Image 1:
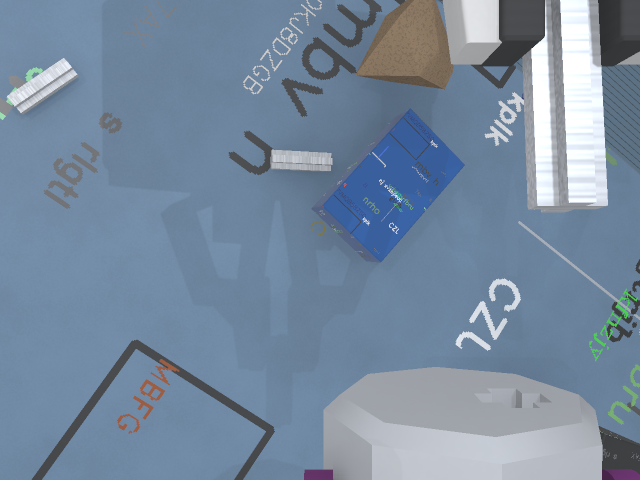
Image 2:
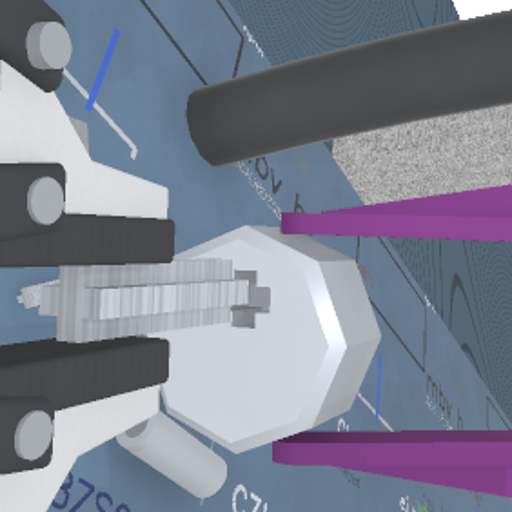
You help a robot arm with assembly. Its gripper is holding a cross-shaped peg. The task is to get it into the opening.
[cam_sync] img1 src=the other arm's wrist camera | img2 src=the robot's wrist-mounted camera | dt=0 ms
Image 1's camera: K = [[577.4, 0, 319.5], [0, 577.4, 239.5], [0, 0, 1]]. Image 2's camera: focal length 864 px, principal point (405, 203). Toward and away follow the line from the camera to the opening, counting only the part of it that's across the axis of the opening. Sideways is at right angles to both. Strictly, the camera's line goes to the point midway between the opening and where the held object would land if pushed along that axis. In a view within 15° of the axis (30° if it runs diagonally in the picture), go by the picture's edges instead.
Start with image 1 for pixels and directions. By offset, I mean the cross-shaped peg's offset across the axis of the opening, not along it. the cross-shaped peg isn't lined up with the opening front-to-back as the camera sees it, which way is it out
forward, toward the camera
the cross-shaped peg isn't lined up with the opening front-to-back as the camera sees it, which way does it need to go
back, away from the camera
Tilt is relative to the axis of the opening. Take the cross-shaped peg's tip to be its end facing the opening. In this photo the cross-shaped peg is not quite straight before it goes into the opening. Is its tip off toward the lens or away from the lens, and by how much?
Toward the lens, 5°
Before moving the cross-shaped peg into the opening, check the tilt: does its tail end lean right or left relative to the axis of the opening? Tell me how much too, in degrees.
left, 2°
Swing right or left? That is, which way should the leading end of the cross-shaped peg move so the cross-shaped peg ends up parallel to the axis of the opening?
left
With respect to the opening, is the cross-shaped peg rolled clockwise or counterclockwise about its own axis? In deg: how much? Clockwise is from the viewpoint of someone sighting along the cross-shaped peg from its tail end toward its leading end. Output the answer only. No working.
0°
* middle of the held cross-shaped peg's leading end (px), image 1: (567, 207)
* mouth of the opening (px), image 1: (511, 397)
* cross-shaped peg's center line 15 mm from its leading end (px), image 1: (562, 98)
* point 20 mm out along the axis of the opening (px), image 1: (512, 267)
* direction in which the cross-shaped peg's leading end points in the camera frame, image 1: [0.01, 1.00, -0.08]
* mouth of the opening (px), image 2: (244, 299)
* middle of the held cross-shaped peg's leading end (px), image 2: (221, 290)
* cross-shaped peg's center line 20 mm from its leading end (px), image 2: (129, 297)
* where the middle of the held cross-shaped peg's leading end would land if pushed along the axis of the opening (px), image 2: (301, 283)
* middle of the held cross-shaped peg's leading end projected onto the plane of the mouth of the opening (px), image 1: (565, 422)
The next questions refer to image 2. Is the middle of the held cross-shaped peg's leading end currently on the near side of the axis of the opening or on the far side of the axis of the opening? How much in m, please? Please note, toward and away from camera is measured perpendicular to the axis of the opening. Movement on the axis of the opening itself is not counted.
near side, 0.012 m
